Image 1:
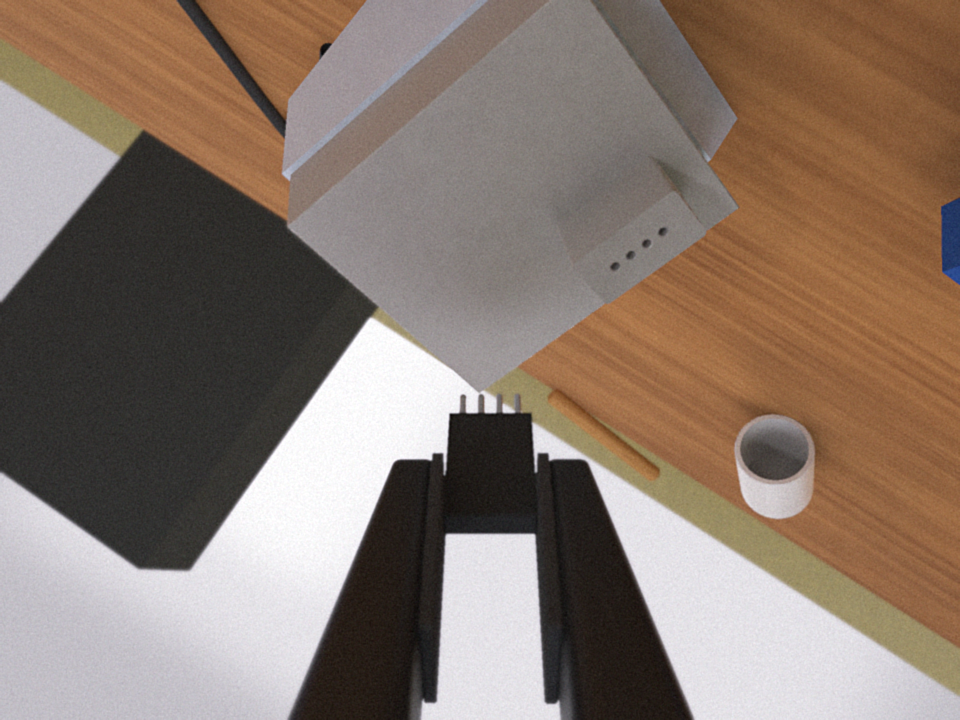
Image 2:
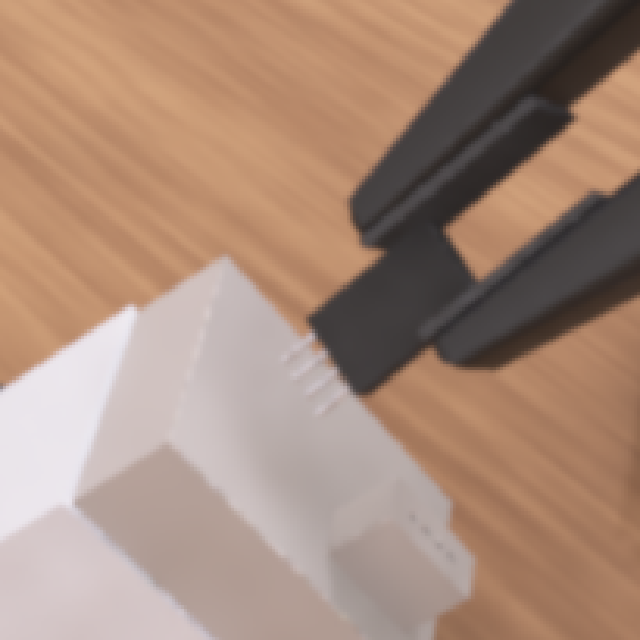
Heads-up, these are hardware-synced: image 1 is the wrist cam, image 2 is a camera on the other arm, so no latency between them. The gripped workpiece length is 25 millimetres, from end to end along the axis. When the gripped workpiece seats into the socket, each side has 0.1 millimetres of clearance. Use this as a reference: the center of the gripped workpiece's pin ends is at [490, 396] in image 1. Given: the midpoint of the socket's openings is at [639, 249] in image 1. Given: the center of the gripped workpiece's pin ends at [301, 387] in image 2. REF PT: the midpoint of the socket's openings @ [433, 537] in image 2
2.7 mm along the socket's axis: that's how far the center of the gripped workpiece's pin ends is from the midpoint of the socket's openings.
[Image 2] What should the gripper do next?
Tilt the gripped workpiece's rear end 7° down in the image and 4° closer to the camera, pivoting on its tip. Turn it 39° counterclockwise, as seen from its rear end. Shift the gripped workpiece 0.024 m down in the image and 0.016 m farther from the camera. Then guide it straight in.
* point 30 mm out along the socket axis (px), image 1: [717, 395]
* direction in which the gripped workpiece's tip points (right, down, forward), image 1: [0.01, -0.57, 0.82]
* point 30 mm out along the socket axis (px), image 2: [627, 429]
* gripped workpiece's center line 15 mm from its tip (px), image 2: [394, 311]
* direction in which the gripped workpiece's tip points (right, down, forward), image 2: [-0.77, 0.55, 0.33]
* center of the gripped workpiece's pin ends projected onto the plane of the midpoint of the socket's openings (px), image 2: [283, 397]
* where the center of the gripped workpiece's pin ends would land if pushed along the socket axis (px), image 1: [487, 384]
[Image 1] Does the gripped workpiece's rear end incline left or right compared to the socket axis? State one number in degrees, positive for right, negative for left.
-7
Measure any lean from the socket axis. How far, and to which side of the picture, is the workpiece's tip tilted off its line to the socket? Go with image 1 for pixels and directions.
7° to the right
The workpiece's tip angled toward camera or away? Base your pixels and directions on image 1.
away
